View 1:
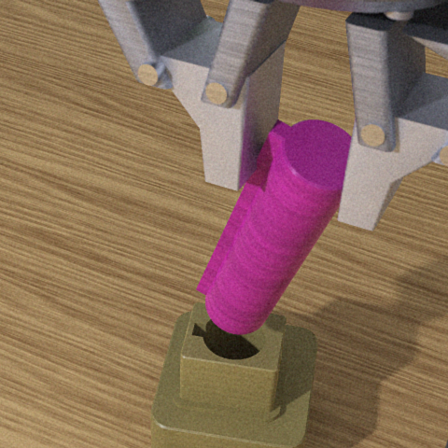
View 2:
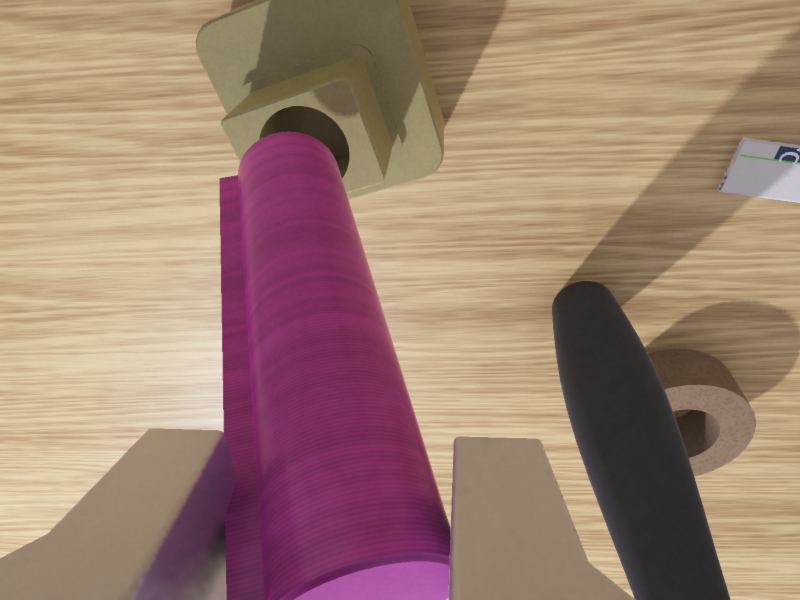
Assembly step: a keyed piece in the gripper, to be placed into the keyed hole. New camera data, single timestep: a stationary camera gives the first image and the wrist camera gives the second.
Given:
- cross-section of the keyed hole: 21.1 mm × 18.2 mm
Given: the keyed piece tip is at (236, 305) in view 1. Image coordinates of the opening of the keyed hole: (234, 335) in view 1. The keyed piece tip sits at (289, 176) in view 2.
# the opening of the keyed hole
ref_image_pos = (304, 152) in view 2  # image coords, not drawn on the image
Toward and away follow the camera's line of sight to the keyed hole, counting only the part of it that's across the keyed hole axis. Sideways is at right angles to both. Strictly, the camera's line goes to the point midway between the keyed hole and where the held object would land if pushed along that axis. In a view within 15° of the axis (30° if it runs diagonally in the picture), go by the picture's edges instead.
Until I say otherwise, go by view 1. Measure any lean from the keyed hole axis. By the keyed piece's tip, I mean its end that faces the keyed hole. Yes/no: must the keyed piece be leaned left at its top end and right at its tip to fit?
yes
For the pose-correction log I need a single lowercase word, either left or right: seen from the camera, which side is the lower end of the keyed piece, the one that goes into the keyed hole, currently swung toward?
left
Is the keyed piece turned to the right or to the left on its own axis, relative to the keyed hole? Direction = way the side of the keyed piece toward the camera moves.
left
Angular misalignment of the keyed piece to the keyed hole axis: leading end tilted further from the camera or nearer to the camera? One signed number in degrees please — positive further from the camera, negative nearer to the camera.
16
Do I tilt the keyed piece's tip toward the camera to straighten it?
Yes.
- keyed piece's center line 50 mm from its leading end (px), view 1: (290, 210)
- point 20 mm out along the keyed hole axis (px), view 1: (238, 285)
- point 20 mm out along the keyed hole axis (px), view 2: (279, 194)
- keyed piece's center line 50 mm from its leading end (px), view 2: (330, 397)
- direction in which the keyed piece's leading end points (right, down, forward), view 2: [-0.25, -0.67, 0.70]
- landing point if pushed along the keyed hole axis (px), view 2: (303, 152)
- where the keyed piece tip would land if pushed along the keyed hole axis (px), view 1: (234, 335)
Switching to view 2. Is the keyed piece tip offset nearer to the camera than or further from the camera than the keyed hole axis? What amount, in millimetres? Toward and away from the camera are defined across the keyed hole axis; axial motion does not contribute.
further, 0.1 mm
